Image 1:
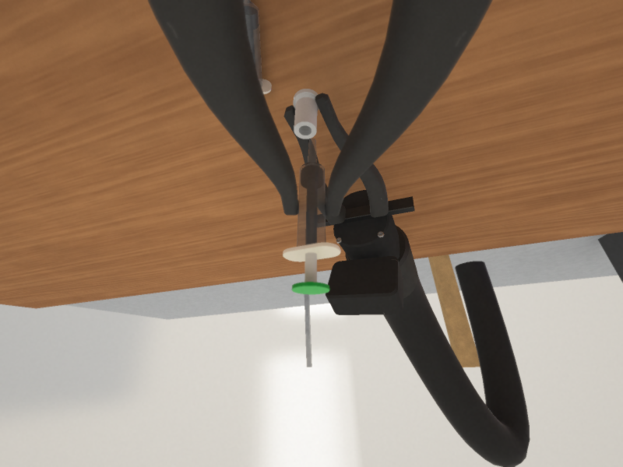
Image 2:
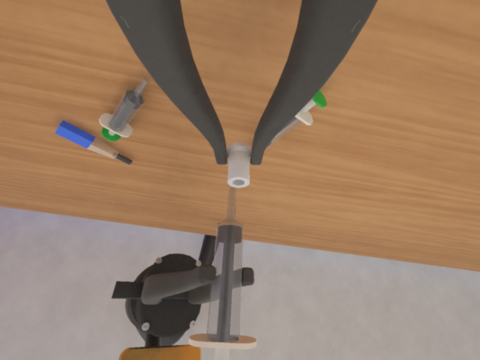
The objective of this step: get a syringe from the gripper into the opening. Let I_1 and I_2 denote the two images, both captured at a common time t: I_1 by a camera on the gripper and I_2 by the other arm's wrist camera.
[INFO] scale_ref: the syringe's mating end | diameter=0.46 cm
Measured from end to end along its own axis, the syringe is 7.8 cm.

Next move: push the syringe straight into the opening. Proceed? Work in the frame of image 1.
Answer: No. Move the syringe 4 mm to the left and 1 mm toward the viewer. Then slide it straight in.
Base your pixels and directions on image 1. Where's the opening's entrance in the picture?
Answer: (305, 130)
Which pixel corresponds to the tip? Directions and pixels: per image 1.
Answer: (312, 140)
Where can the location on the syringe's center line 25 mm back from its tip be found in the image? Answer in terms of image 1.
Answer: (312, 179)
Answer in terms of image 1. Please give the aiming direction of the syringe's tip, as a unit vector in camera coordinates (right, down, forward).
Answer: [0.01, -0.90, 0.43]
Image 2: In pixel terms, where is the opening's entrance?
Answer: (238, 182)
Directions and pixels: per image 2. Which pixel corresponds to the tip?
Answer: (232, 188)
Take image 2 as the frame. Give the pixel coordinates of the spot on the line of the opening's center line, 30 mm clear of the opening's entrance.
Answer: (237, 238)
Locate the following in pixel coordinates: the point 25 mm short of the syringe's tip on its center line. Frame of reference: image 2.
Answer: (229, 237)
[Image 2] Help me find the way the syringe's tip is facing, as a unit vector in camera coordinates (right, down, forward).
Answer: [0.04, -0.88, 0.48]
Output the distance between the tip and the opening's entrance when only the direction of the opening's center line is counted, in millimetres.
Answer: 5
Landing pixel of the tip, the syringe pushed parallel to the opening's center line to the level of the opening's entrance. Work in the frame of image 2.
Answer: (233, 179)
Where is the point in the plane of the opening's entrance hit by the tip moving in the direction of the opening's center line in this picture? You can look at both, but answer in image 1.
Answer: (312, 133)
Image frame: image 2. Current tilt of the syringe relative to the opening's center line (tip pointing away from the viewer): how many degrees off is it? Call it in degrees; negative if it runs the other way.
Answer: -1
